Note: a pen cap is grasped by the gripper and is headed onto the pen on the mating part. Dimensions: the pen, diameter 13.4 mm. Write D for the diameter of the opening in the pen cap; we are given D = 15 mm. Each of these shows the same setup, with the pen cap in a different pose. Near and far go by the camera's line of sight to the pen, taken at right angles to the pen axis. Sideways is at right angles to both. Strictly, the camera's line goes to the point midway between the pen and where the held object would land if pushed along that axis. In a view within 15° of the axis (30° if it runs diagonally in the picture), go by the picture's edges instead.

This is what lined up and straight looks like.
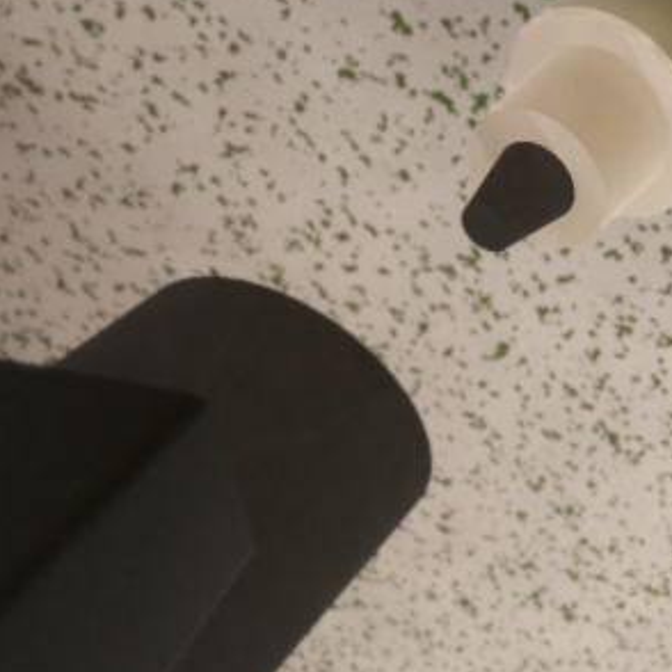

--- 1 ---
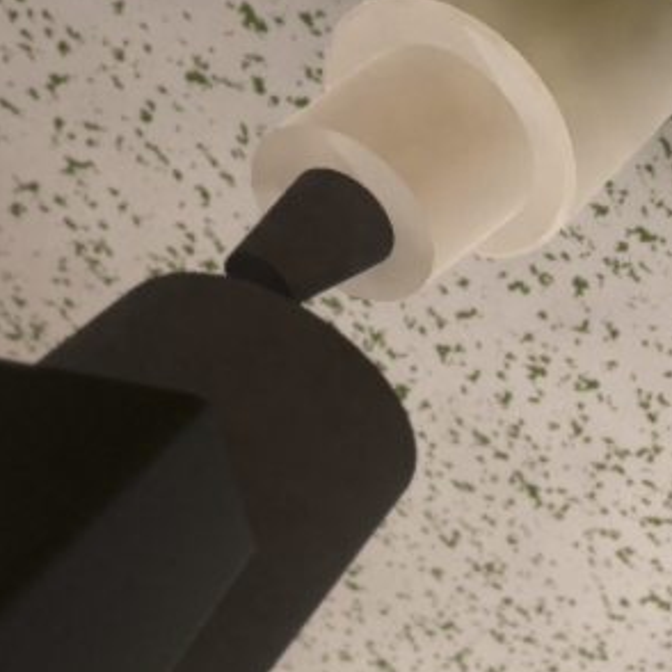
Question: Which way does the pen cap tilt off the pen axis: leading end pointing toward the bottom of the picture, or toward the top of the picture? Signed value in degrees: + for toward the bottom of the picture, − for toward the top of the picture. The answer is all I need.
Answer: -2
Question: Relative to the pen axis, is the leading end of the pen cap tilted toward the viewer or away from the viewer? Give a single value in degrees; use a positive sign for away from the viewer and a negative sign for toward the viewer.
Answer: +2
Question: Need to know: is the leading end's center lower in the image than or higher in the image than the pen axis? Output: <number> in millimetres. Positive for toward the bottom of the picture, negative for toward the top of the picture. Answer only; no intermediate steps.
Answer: +5.3
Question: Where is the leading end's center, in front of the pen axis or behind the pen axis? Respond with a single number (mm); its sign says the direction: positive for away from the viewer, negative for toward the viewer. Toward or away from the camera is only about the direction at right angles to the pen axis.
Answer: +3.8

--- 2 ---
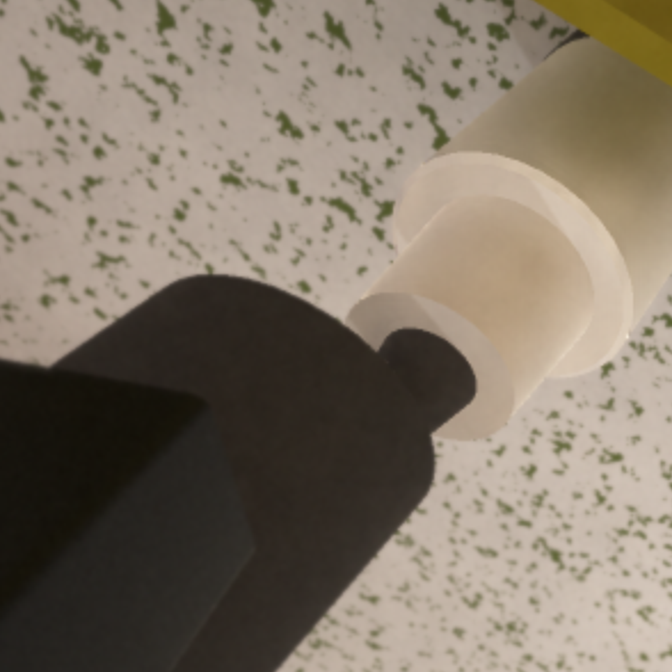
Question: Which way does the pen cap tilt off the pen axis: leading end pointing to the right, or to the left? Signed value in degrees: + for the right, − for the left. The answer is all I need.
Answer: +2
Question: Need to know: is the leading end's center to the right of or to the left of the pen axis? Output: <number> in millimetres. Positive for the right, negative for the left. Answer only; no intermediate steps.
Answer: -4.3
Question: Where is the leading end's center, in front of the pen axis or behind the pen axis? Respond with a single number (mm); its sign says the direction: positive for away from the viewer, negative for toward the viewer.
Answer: 0.0

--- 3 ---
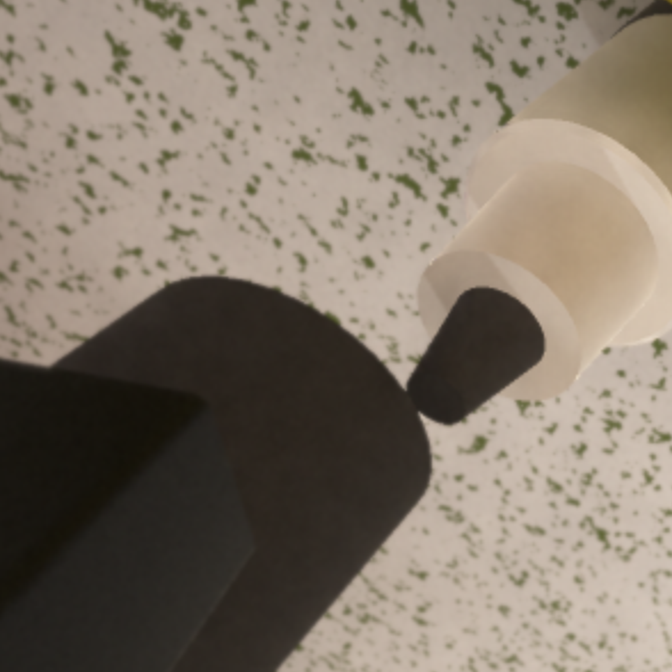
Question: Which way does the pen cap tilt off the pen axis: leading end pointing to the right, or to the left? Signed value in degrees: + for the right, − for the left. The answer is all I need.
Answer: 0
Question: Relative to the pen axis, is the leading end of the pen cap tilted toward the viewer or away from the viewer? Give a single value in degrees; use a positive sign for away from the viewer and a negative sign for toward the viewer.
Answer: 0
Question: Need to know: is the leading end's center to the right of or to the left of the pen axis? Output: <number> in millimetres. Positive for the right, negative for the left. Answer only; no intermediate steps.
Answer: -5.5

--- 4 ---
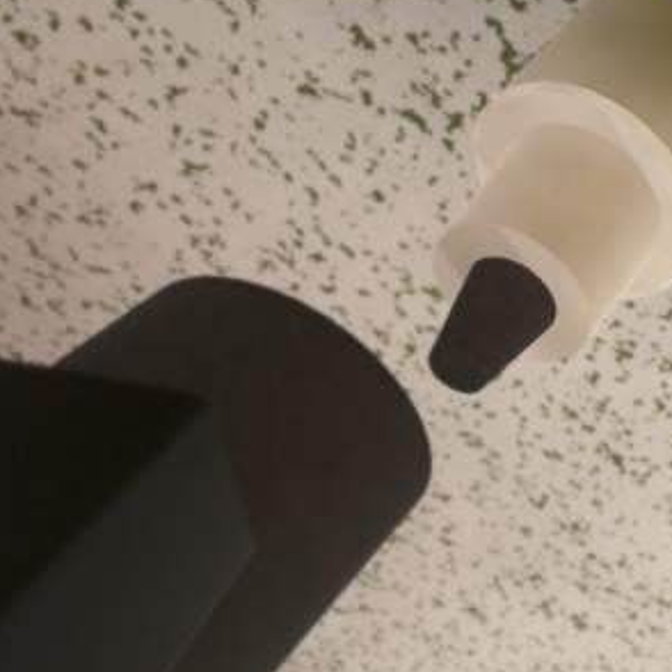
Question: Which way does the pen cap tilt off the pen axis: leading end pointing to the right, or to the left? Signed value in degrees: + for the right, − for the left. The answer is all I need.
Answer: +4
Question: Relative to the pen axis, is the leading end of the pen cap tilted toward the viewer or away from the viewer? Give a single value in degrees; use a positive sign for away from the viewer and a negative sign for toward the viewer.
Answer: +4
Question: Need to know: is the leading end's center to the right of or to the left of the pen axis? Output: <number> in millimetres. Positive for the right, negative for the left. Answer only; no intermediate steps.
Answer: -6.1

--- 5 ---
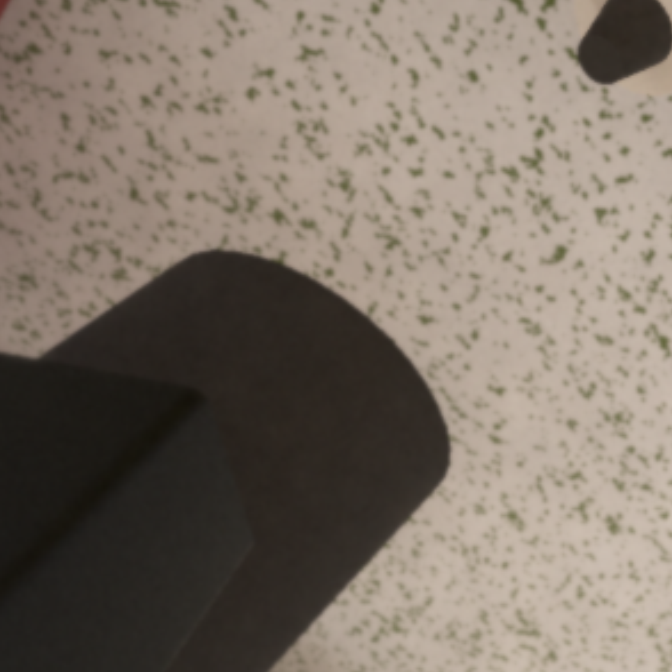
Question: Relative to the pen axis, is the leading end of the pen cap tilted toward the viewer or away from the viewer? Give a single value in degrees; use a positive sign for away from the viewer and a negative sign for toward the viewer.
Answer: -7
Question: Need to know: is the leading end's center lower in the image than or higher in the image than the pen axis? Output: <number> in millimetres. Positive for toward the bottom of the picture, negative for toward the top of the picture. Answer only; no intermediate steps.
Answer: +3.2
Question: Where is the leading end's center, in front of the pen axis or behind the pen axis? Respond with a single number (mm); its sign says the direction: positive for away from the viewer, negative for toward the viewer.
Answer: +4.1
